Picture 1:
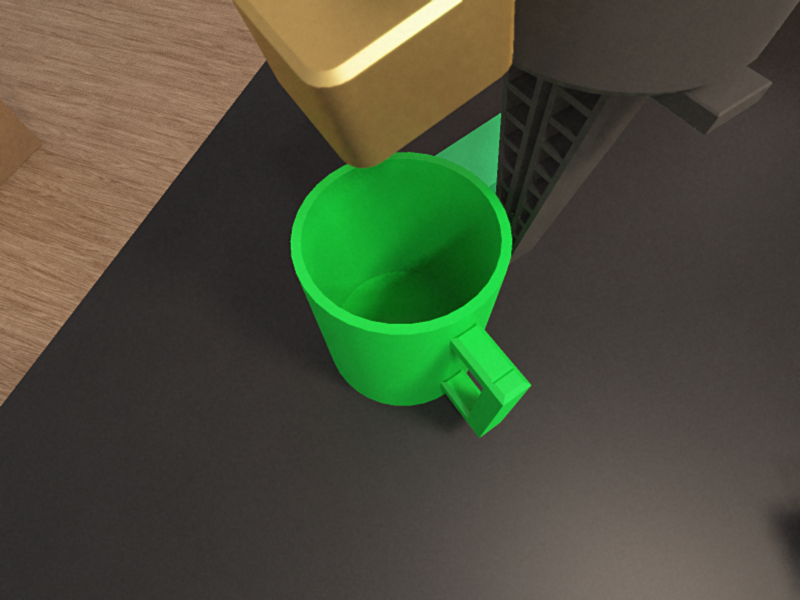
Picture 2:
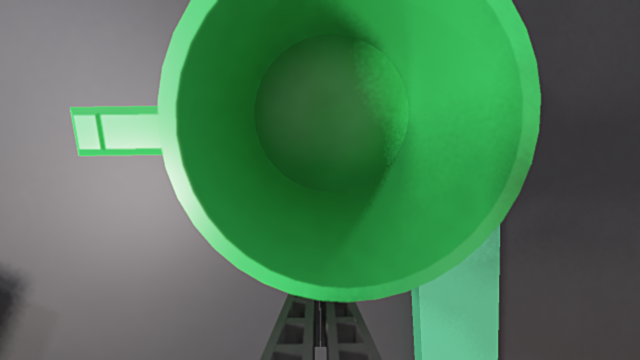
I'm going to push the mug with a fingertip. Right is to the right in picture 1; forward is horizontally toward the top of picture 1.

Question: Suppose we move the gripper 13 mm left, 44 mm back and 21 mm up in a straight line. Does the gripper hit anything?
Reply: Yes.
